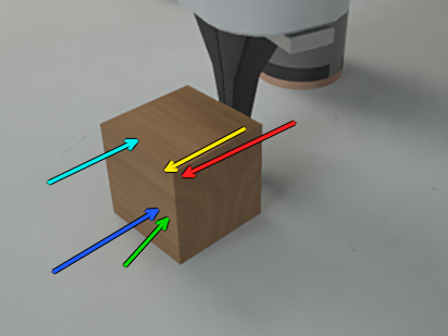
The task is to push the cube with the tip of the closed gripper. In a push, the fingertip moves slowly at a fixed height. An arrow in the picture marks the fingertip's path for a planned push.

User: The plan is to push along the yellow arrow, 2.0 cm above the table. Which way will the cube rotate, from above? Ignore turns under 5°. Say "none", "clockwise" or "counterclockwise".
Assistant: counterclockwise
